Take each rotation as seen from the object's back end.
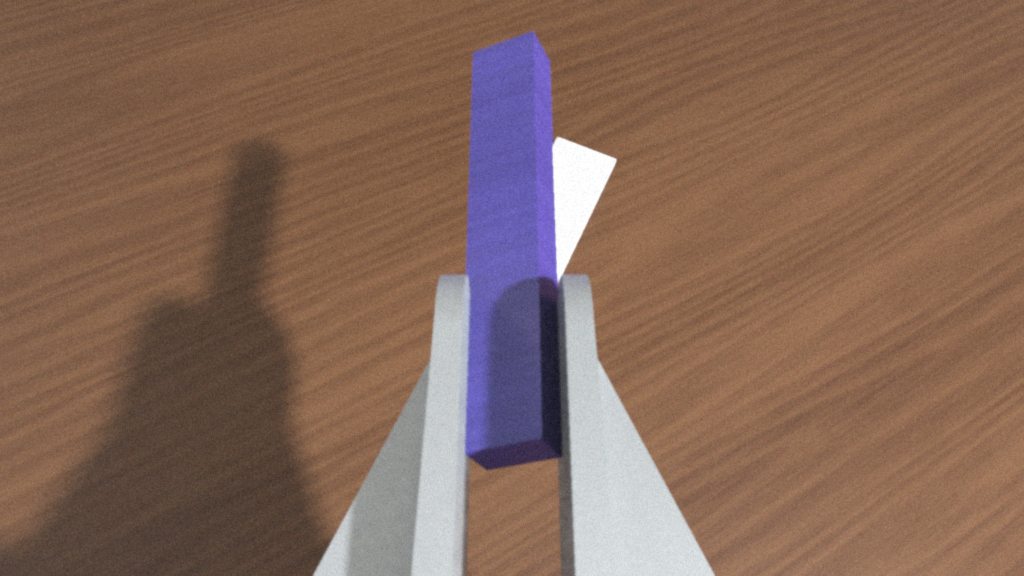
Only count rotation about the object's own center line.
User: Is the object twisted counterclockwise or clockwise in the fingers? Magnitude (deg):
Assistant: Counterclockwise, 24.6°
